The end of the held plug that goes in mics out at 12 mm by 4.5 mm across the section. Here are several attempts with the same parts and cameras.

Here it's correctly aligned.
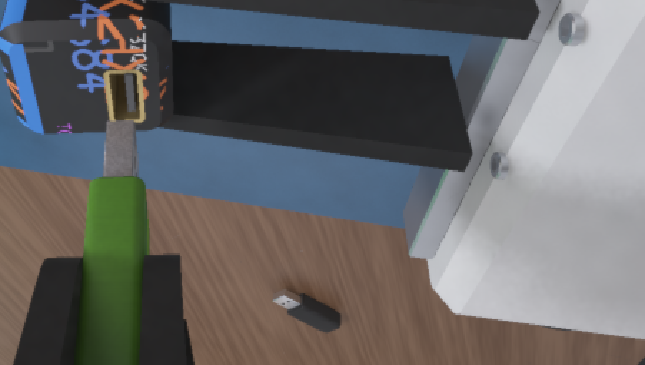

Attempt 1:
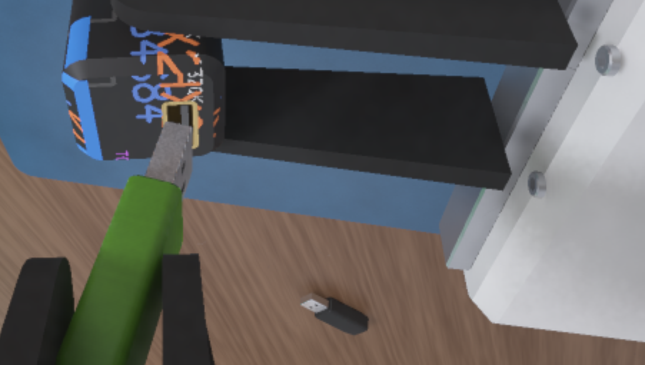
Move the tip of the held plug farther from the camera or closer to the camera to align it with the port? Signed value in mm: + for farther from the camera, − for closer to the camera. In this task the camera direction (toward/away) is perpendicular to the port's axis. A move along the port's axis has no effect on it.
9.8
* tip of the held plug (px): (179, 146)
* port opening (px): (180, 126)
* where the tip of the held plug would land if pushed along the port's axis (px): (177, 91)

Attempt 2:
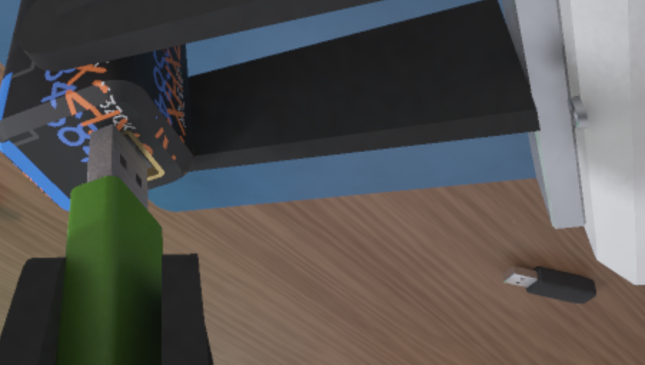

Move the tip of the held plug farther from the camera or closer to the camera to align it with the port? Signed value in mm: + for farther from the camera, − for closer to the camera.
3.7
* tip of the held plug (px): (119, 148)
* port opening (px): (131, 157)
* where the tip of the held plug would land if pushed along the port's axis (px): (119, 143)

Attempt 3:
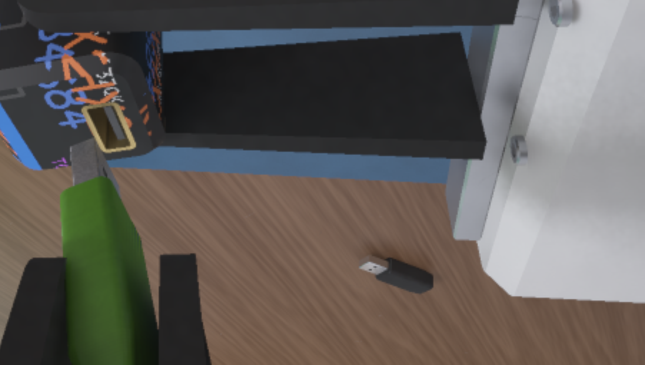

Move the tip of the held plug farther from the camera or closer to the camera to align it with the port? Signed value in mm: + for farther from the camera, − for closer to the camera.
-2.5
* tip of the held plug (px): (95, 166)
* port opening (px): (109, 128)
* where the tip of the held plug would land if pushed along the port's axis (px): (96, 136)

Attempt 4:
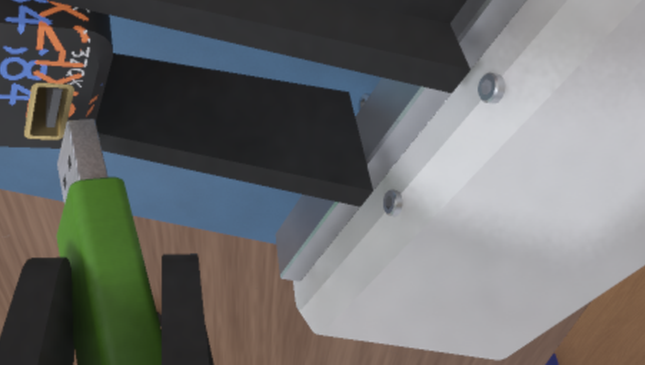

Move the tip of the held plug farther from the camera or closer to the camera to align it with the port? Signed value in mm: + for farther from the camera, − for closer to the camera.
-4.6
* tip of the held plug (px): (75, 141)
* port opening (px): (48, 112)
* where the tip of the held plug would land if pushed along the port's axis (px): (74, 128)

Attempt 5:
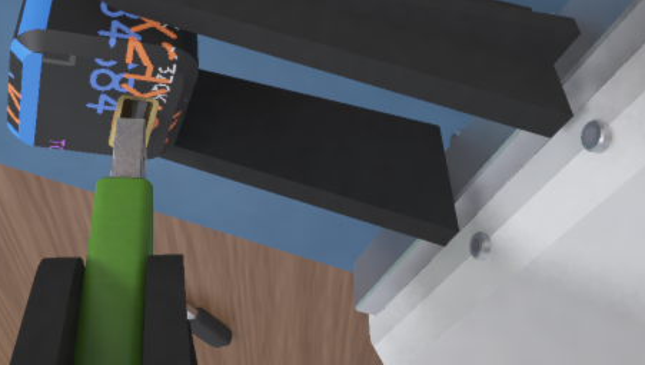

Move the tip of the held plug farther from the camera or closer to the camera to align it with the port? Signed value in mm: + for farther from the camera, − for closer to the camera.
-1.5
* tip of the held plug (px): (132, 139)
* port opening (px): (132, 123)
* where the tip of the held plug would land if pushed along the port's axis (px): (133, 129)

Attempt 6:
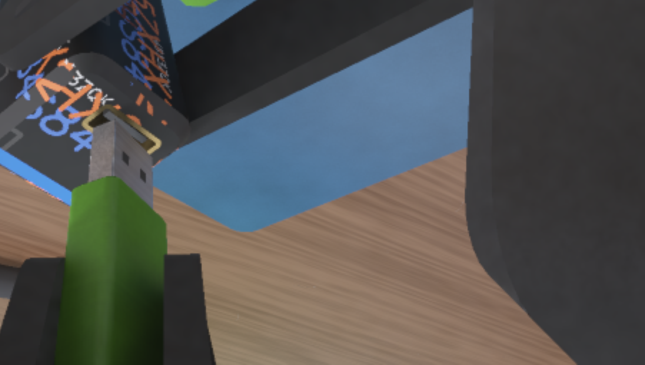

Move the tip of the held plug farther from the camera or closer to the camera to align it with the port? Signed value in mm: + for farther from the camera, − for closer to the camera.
0.1
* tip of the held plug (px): (123, 142)
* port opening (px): (122, 133)
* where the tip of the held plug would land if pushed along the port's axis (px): (122, 133)

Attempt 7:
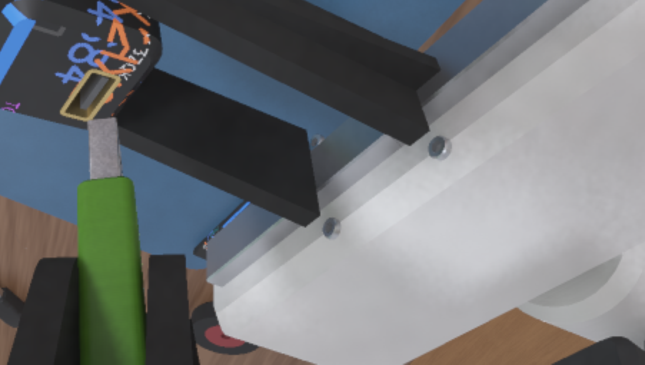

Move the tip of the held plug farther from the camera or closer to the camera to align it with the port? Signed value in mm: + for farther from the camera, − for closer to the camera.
4.2
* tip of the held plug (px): (105, 139)
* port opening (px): (89, 96)
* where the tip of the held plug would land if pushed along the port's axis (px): (102, 80)
